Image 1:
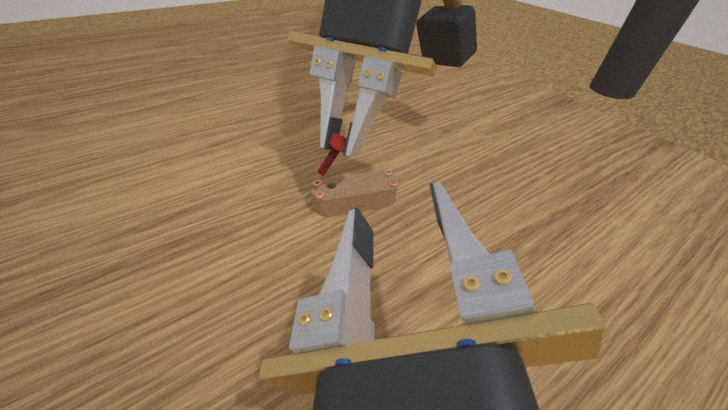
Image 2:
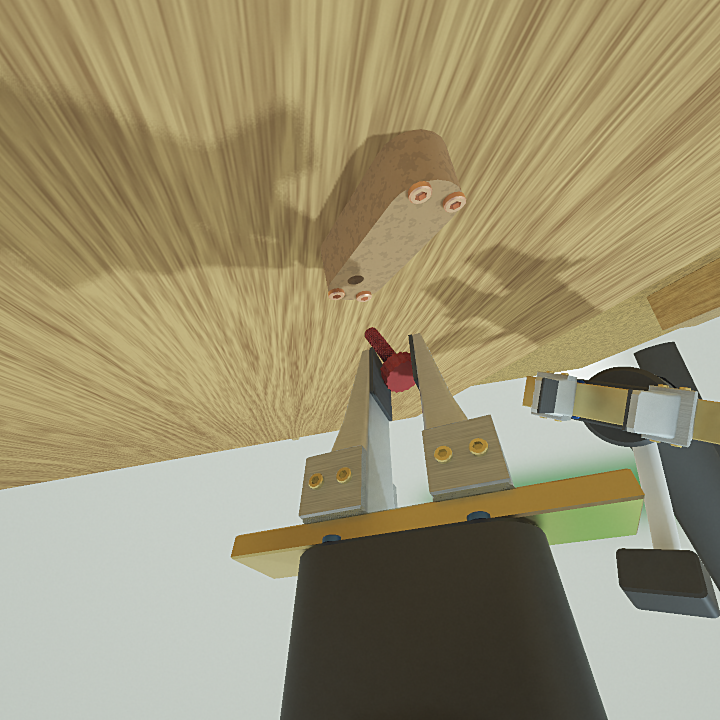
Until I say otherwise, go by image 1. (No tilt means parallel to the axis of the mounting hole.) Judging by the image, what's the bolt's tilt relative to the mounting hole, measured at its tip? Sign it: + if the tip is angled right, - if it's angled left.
-33.6°
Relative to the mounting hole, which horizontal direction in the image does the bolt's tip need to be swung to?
Right
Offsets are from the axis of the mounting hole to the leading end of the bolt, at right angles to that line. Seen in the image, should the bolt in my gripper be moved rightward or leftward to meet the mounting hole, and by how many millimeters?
Rightward, 7.0 mm
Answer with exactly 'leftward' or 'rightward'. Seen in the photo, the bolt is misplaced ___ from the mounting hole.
leftward
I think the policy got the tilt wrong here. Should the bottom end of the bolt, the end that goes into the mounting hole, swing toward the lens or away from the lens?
away
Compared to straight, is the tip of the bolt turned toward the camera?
Yes
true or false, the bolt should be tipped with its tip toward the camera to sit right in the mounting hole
false
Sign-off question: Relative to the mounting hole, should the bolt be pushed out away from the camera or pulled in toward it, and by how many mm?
Out away from the camera, 7.8 mm
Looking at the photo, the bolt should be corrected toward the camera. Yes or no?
No
